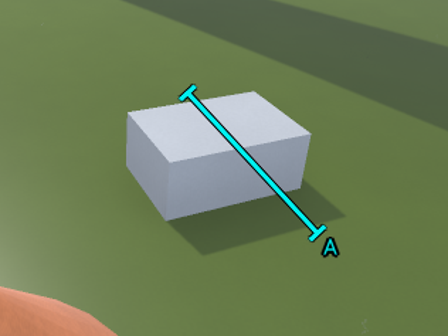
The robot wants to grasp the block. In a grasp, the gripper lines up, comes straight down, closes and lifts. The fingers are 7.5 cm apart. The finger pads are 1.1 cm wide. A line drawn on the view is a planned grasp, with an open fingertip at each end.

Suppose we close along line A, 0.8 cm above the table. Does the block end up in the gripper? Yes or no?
Yes
